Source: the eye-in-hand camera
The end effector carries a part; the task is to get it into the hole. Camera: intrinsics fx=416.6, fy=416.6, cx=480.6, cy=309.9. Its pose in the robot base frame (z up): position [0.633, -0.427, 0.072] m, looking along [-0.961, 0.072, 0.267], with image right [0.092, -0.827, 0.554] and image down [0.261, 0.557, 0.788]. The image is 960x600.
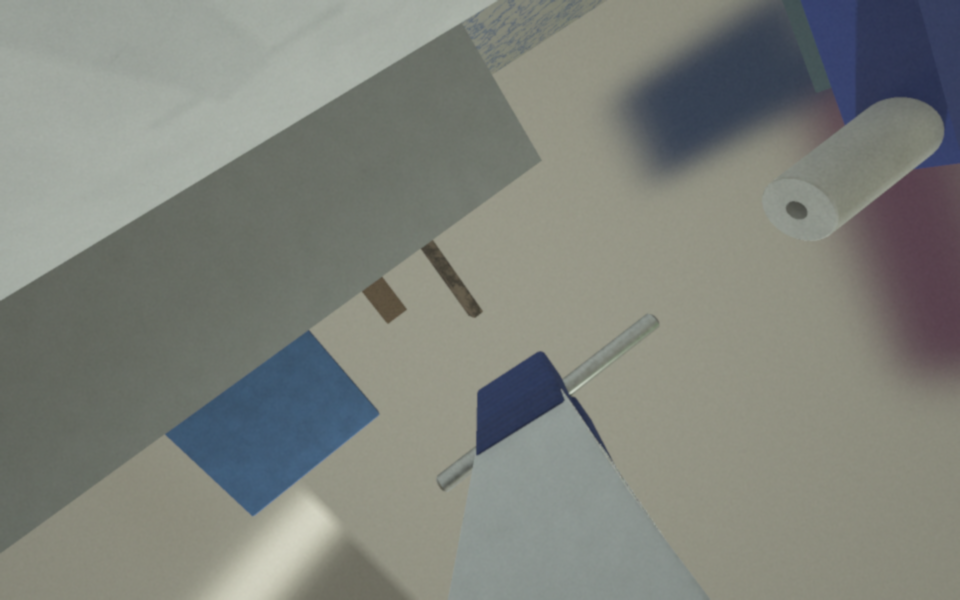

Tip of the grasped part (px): (654, 319)
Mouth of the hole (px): (796, 210)
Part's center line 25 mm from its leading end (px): (578, 378)
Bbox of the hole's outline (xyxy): [785, 201, 807, 219]
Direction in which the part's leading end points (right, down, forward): [0.80, -0.59, 0.09]
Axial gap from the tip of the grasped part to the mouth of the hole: 45.9 mm
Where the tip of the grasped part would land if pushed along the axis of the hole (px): (786, 216)
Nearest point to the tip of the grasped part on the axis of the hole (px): (660, 316)
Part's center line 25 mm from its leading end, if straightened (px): (578, 378)
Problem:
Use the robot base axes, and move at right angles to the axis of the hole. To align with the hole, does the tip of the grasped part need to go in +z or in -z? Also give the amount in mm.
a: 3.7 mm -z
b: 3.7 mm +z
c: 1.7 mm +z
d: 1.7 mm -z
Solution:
d
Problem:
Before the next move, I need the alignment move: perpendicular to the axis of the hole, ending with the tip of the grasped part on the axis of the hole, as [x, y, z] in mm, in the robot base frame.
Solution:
[3.4, -0.6, -1.7]
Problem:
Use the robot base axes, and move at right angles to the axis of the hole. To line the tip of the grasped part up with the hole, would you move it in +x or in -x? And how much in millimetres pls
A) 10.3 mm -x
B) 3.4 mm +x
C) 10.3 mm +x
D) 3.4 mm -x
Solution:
B
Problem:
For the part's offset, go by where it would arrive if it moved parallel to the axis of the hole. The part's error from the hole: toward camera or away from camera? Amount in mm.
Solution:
Away from camera, 3.8 mm.
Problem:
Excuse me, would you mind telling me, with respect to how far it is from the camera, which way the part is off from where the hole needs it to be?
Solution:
Too far from the camera
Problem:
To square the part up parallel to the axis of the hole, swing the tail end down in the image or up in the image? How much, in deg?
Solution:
0.0°
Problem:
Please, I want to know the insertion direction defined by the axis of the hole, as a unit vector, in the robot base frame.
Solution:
[-0.16, -0.99, 0.00]
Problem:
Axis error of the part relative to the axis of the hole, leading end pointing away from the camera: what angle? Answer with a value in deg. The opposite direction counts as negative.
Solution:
0.0
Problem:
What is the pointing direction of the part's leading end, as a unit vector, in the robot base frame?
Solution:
[-0.16, -0.99, 0.00]
